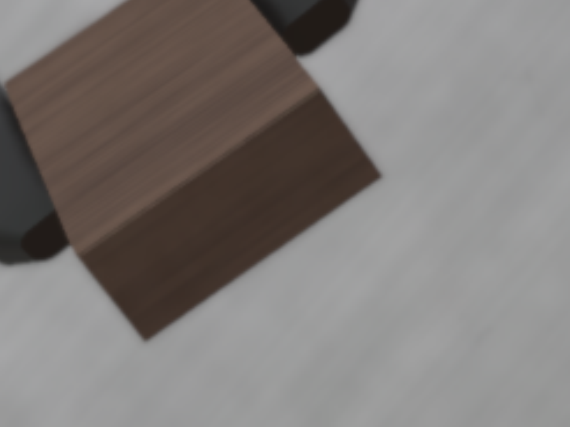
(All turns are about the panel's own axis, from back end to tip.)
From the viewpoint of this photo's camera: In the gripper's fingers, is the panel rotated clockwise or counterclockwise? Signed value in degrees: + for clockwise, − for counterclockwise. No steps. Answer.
4
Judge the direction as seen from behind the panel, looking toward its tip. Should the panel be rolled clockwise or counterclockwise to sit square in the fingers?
Clockwise
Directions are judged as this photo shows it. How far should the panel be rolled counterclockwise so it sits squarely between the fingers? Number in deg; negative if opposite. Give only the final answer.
4
